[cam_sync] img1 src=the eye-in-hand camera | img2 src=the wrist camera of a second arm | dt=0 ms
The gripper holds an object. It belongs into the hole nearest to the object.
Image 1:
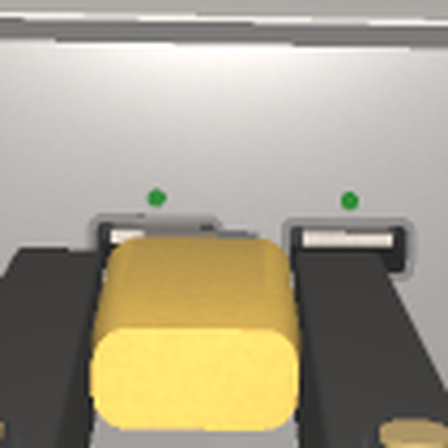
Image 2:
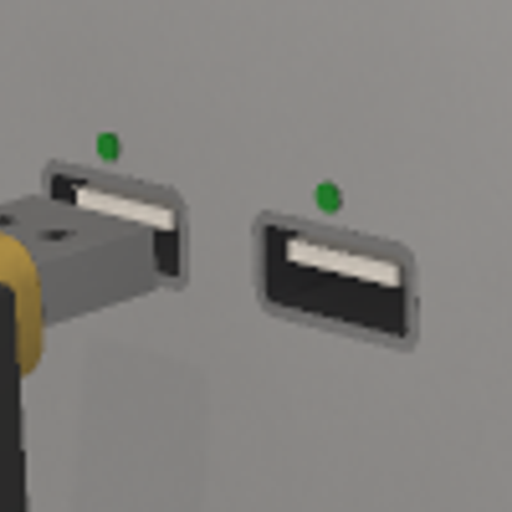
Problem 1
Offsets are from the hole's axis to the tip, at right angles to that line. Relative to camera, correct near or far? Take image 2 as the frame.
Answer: Far
